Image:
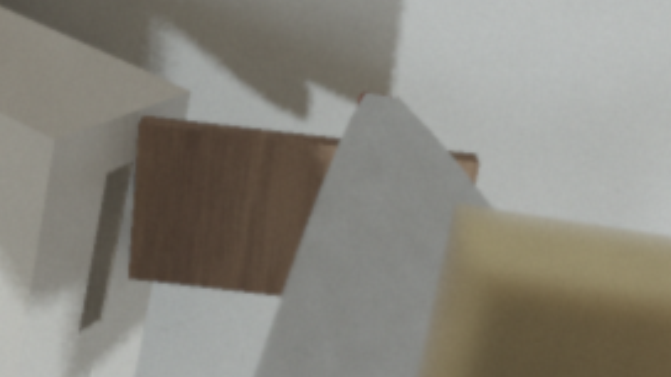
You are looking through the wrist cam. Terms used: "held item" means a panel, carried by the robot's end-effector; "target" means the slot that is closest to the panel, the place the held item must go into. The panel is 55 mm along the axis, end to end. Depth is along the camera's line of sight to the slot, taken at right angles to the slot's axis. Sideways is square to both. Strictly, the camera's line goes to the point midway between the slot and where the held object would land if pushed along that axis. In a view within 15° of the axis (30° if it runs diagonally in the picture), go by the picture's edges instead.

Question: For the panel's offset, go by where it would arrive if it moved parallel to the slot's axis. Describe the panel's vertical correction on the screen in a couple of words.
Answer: Move it down
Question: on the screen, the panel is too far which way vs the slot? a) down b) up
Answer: b
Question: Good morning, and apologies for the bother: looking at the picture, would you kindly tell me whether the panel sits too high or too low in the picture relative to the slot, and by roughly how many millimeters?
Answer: Too high, by 10 mm
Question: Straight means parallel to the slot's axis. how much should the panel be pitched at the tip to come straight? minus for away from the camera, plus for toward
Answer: -21°
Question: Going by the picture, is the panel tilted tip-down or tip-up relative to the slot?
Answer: tip-down
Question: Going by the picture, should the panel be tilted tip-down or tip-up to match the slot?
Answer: tip-up
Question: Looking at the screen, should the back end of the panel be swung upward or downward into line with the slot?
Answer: downward
